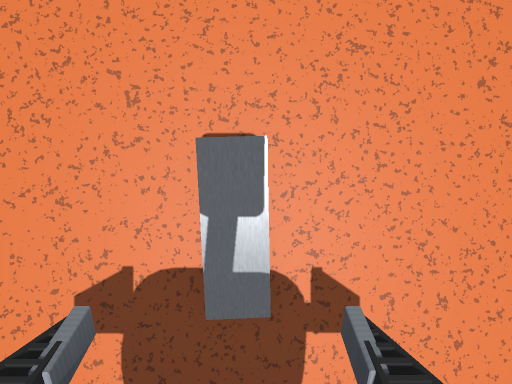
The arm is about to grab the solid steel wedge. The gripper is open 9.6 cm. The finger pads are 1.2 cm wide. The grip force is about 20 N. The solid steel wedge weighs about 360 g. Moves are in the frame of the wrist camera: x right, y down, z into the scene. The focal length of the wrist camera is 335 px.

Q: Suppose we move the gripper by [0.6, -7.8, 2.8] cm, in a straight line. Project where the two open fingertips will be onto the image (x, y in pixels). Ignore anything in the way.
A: [136, 130] and [340, 134]

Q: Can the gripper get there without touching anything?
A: Yes.
